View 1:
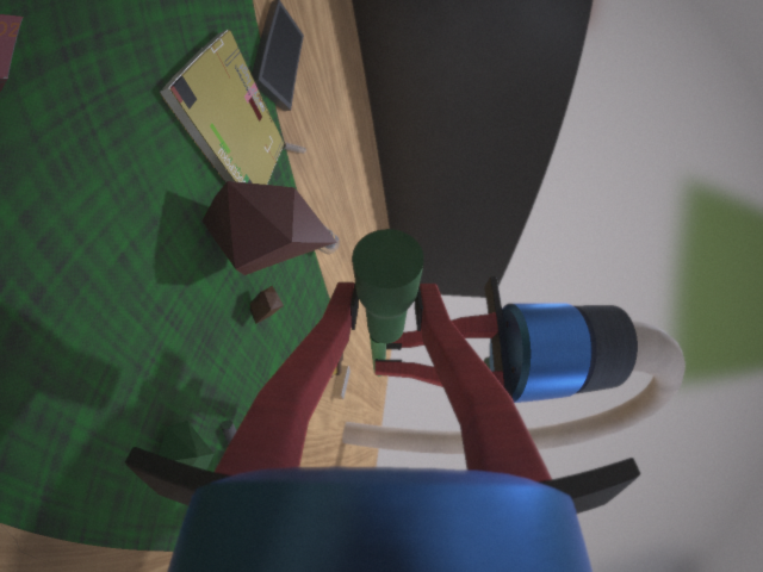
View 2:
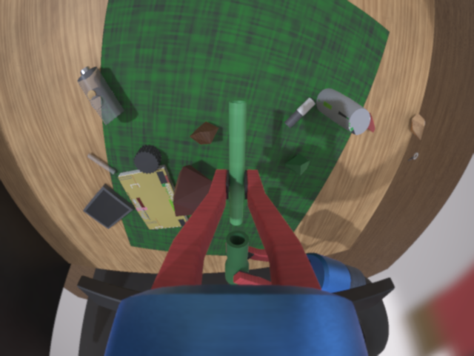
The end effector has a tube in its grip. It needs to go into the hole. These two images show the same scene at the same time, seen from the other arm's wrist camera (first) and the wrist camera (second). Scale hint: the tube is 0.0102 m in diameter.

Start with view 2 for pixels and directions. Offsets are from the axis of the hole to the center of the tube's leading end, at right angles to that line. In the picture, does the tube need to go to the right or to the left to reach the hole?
It needs to go to the right.
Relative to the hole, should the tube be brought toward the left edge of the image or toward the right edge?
It should be brought toward the right edge.
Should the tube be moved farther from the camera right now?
No
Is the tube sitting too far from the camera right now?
Yes
